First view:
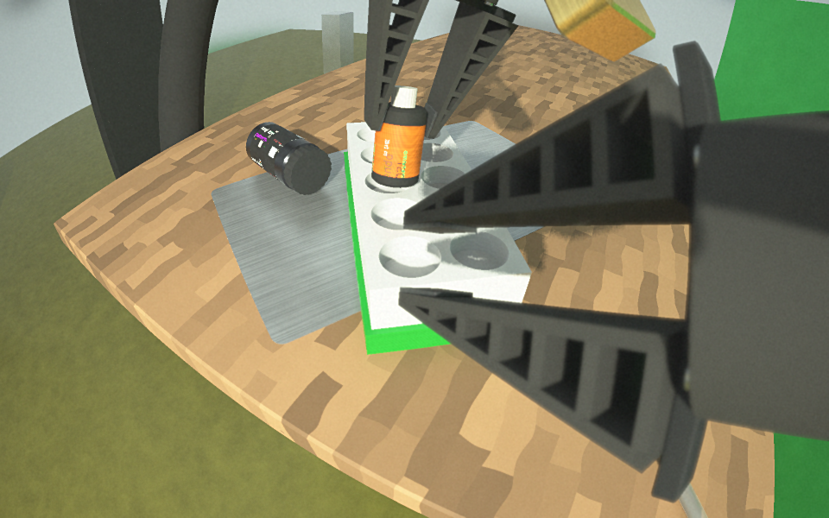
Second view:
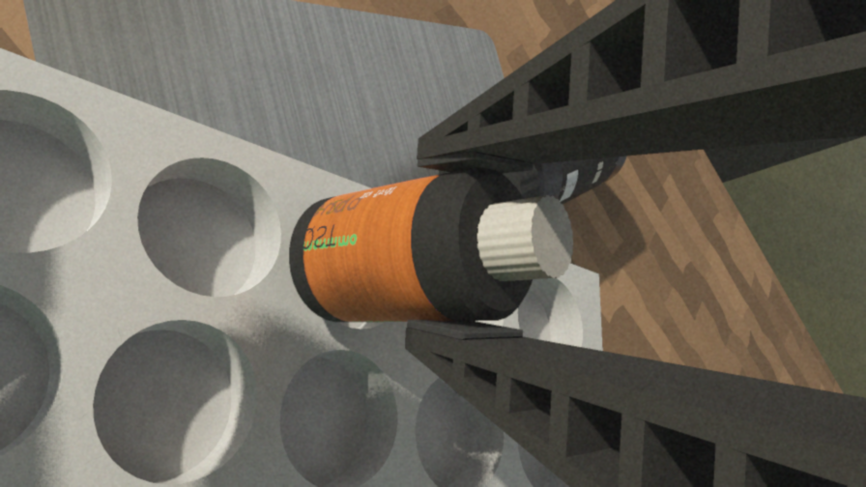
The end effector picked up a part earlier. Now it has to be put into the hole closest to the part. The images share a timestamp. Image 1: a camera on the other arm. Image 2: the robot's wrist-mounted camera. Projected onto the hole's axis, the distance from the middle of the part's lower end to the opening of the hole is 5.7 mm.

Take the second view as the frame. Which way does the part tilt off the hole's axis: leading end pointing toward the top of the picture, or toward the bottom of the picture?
Up
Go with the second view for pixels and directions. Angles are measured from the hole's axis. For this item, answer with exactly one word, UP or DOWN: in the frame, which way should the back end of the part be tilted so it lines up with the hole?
UP
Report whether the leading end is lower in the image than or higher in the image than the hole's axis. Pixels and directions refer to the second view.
Higher
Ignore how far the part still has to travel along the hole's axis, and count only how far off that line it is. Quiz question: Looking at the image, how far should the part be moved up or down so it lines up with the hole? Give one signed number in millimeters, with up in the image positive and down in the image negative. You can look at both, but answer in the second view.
-4 mm
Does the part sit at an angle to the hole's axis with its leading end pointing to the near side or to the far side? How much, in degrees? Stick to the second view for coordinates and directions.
Near side, 6 degrees
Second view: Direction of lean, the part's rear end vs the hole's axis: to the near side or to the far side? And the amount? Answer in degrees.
Far side, 6 degrees
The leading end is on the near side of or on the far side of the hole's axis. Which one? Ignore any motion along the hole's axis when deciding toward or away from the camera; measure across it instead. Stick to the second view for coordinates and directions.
Near side
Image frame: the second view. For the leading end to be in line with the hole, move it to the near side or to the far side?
Far side
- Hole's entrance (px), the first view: (389, 180)
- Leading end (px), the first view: (394, 180)
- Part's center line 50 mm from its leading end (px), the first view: (402, 107)
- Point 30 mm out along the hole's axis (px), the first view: (389, 141)
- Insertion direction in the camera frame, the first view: [-0.05, 0.74, 0.67]
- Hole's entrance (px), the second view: (357, 266)
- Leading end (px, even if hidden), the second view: (335, 259)
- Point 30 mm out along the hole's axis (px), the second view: (426, 238)
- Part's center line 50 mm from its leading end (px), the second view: (496, 242)
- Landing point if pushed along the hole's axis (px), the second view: (323, 264)
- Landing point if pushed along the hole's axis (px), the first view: (394, 187)
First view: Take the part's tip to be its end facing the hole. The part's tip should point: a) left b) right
b
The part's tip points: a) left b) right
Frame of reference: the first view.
a
